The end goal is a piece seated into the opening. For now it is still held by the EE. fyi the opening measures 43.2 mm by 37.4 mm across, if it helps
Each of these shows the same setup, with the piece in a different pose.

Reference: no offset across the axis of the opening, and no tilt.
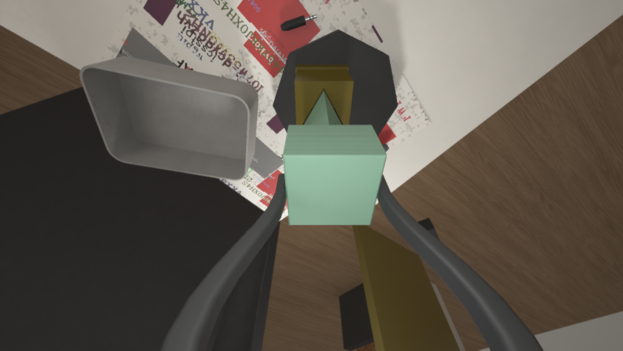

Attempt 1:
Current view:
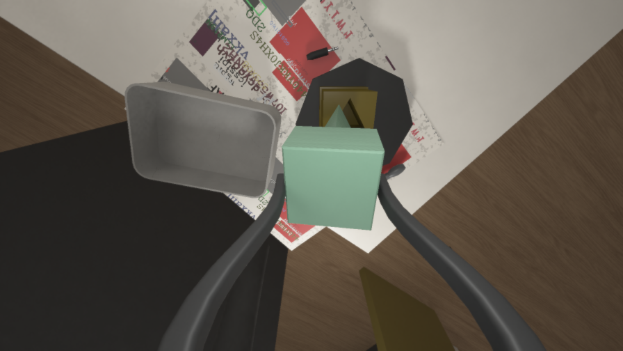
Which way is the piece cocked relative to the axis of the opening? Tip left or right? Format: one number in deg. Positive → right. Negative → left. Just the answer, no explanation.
7.9
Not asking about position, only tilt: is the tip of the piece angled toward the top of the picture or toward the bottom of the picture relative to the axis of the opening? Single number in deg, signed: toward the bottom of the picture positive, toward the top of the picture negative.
-5.4
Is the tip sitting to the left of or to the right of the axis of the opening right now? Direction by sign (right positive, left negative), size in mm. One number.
-12.6
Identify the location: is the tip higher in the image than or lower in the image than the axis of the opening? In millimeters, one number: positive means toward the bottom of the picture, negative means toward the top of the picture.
2.2
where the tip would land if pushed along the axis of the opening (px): (336, 124)
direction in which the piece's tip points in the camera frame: [0.14, -0.49, 0.86]
